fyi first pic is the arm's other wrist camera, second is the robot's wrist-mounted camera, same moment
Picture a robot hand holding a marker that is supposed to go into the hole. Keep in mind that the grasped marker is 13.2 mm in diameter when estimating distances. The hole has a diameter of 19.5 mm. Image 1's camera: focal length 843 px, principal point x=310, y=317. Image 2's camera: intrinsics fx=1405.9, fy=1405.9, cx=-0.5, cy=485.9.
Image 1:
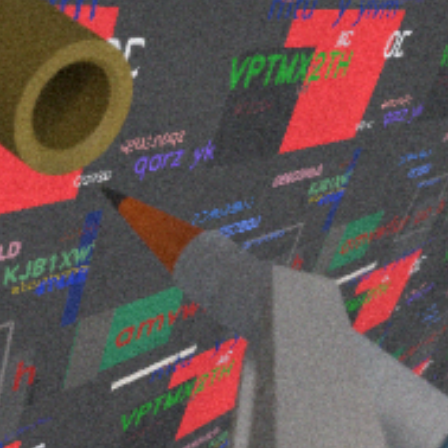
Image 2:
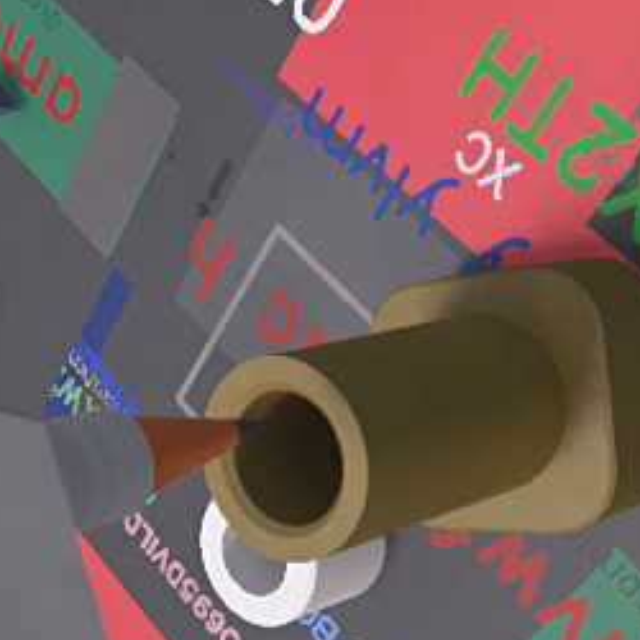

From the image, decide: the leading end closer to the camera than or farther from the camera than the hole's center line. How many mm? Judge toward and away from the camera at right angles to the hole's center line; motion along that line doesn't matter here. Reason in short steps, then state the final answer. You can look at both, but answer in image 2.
Image 2: leading end at x=261, y=425, hole at x=279, y=460
Image 1: leading end at x=103, y=188, hole at x=76, y=110
Let g be the gap along the axis, d the offset away from image 2's camera, and s the offset downward in image 2
s ≈ -5.2 mm
In image 2 it looks 1.0 mm out along the axis: 0.66 g + 0.75 d + 0.01 s = 1.0
In image 1 it looks 9.7 mm across the axis (down is positive): -1.0 d - 0.05 s = 9.7
Solving: g = 12.3 mm, d = -9.4 mm
=> 9.4 mm closer
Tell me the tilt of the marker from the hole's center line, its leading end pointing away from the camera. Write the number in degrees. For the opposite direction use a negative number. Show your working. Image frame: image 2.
If it were straight, the marker would be seen about 42° from end-on
It's seen about 42° from end-on
Its back end leans 42 - 42 = 0°
=> 0
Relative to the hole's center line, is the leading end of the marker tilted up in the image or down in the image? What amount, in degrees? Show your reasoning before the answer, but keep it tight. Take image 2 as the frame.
Leading end at x=261, y=425
30 mm back along its center line: x=91, y=468
If it were straight, that would be at x=91, y=468
The difference has a component of 0.0 px up in the image
At about 8.64 px/mm, that's 0.0 / 8.64 = 0.0 mm
Its back end leans asin(0.0 / 30) = 0° that way
=> 0°
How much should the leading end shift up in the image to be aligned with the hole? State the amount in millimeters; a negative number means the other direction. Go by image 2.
-5.2
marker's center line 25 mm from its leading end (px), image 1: x=192, y=255
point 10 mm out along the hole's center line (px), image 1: x=111, y=134
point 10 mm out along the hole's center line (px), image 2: x=231, y=474
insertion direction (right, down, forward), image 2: [0.77, -0.19, 0.61]
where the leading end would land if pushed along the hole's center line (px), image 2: x=321, y=409
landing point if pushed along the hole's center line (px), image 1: x=63, y=158
